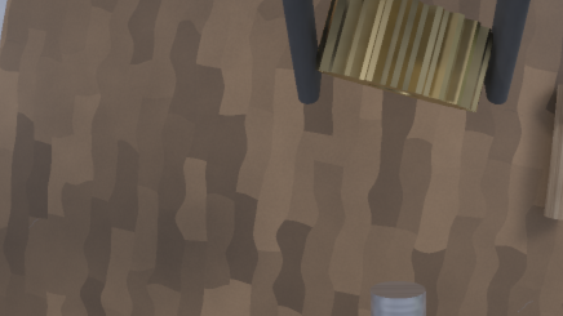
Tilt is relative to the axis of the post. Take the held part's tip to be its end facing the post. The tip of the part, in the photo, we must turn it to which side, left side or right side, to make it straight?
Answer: right

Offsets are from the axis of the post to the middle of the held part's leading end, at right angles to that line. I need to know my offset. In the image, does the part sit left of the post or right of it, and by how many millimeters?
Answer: Left of it, 0.8 mm

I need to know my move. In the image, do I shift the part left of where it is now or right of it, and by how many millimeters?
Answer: Right of it, 0.8 mm

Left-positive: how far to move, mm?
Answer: -0.8 mm

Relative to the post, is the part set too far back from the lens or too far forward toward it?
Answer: Too far back from the lens, 12.2 mm.

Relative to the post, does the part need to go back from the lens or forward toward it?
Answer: Forward toward the lens, 12.2 mm.
